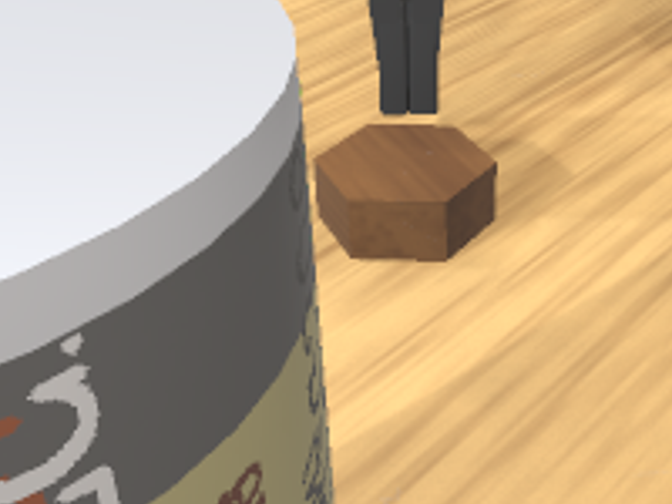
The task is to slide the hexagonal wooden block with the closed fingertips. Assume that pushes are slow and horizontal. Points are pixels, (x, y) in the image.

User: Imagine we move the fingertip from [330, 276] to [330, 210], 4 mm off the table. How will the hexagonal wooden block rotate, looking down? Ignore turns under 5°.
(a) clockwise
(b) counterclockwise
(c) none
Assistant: a
